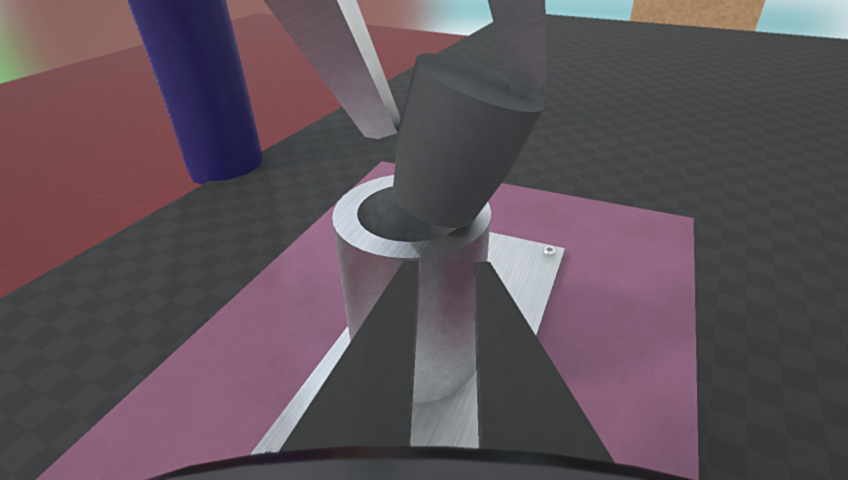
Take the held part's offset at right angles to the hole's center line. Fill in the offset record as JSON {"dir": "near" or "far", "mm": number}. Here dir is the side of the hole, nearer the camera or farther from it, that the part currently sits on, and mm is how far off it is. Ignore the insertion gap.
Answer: {"dir": "near", "mm": 2.4}
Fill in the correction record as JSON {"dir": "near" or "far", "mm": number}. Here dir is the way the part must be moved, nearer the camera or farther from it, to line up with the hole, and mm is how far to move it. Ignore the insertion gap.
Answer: {"dir": "far", "mm": 2.4}
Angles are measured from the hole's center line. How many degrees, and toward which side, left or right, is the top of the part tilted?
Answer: 19 degrees, right
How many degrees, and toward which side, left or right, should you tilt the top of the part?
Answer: 19 degrees, left
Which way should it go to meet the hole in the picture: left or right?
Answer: Left
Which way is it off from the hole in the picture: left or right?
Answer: Right
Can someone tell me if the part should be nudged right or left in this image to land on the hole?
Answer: It should be nudged left.
